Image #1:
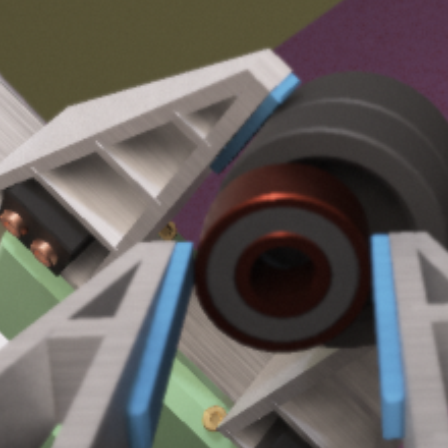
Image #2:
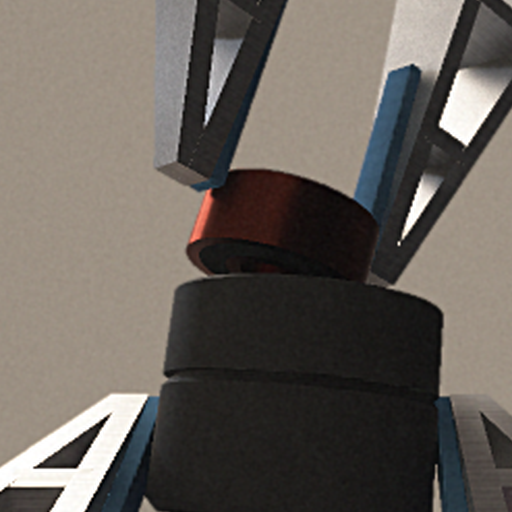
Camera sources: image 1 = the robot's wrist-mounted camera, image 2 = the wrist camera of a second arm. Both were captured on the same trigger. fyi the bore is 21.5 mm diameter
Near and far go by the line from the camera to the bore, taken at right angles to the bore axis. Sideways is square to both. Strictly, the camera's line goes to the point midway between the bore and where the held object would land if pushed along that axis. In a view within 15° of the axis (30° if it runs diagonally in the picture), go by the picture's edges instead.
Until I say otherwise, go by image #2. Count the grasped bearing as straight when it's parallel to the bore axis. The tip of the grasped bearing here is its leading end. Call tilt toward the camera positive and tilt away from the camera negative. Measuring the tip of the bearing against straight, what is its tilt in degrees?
+6°
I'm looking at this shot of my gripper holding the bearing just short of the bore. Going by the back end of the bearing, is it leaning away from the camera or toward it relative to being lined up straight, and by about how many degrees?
Away from the camera, 6°
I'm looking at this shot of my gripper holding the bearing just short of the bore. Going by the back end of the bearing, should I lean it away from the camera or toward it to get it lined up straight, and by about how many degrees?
Toward the camera, 6°
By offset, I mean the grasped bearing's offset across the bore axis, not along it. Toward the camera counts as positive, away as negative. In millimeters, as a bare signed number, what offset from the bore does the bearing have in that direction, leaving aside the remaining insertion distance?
1.8
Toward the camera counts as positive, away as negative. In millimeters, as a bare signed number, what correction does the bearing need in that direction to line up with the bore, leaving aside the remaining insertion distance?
-1.8
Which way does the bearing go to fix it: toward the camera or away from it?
Away from the camera, 1.8 mm.
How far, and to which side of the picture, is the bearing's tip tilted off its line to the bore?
10° to the left
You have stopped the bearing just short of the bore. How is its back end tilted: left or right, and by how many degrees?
Right, 10°
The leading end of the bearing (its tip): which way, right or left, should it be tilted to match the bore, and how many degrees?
Right, 10°
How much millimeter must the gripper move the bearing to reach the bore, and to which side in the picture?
4.5 mm to the right
